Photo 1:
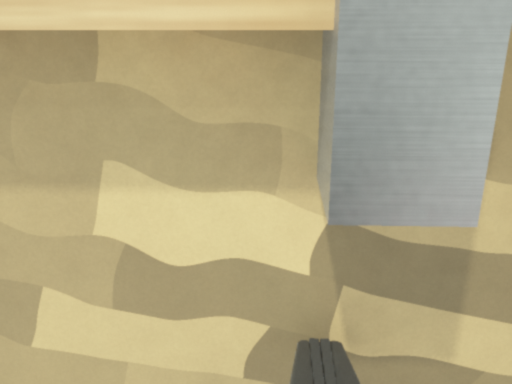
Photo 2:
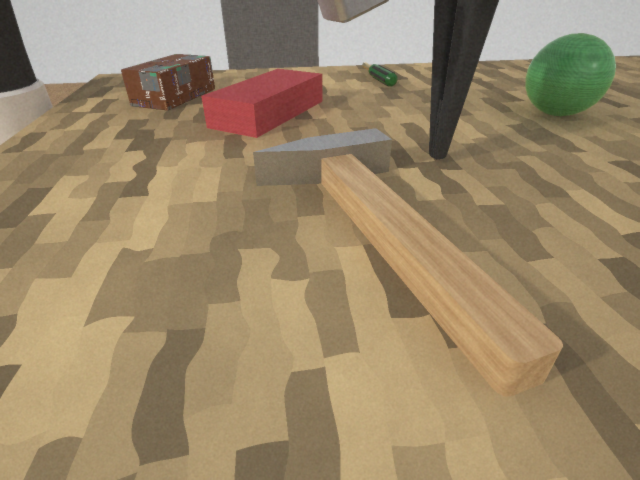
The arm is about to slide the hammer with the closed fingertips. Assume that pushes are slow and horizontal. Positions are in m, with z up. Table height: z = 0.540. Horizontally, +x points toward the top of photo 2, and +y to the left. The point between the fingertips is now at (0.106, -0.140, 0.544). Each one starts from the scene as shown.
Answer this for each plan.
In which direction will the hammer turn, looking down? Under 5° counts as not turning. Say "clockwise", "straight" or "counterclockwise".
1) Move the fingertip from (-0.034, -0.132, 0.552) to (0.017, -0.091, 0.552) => clockwise
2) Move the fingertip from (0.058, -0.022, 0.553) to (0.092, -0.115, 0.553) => counterclockwise
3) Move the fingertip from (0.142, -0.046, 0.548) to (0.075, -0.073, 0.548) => straight
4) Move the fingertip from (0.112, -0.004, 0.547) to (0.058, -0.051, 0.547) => counterclockwise
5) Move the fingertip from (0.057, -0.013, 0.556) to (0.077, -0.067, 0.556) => straight
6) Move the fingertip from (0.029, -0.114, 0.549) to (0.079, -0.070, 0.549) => clockwise
